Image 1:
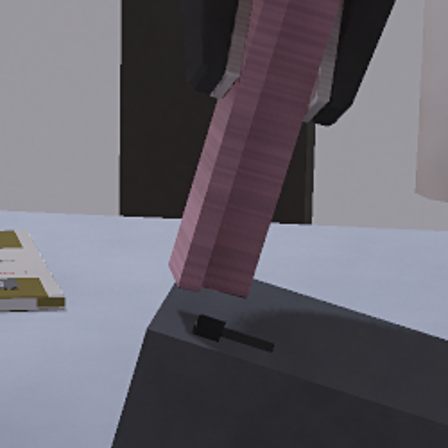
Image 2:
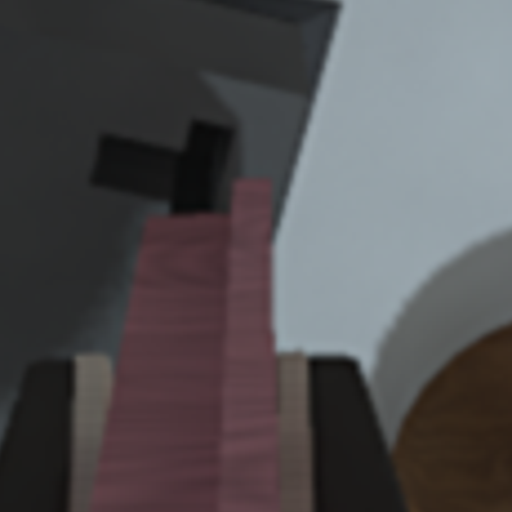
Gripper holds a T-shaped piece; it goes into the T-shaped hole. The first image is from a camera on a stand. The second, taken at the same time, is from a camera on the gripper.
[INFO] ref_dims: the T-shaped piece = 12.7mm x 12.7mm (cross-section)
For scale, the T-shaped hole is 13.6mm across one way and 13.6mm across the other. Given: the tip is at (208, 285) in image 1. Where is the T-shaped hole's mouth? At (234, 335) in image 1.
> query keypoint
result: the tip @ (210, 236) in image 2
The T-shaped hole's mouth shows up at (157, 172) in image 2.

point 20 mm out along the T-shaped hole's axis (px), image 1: (269, 222)
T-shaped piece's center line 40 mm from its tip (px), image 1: (279, 55)
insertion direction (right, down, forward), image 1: [-0.28, 0.93, 0.23]
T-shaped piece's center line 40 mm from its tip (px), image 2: (192, 449)
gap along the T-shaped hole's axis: 6.0 mm
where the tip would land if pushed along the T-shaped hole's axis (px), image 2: (212, 214)
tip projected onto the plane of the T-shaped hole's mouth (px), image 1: (198, 318)

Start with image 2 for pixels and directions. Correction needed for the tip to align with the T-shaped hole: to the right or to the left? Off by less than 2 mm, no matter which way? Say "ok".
left

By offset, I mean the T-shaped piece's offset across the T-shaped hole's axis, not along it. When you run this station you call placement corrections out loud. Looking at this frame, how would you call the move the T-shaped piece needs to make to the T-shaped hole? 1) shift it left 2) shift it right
1

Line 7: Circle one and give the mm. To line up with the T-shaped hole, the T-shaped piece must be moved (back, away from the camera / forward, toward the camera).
Forward, toward the camera, 3.8 mm

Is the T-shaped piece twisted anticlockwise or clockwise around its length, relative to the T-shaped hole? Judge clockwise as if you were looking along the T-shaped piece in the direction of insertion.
anticlockwise

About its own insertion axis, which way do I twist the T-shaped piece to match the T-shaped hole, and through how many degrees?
Clockwise, through 16 degrees.

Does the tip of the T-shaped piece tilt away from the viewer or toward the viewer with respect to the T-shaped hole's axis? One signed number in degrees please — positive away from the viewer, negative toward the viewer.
0

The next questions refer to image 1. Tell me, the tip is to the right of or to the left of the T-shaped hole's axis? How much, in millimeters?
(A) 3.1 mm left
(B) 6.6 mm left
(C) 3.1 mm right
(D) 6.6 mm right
B
